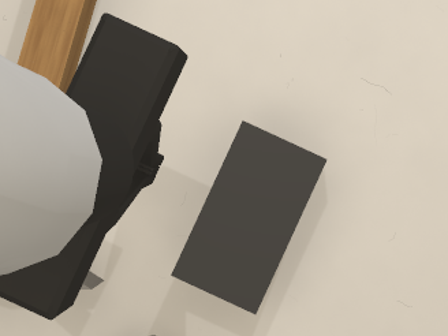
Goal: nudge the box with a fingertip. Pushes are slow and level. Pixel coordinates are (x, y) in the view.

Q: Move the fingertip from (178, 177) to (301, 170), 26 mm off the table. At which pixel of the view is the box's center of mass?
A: (251, 213)

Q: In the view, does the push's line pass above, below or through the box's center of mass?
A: Above it

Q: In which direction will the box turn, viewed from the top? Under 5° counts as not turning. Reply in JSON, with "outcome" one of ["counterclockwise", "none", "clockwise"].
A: {"outcome": "clockwise"}
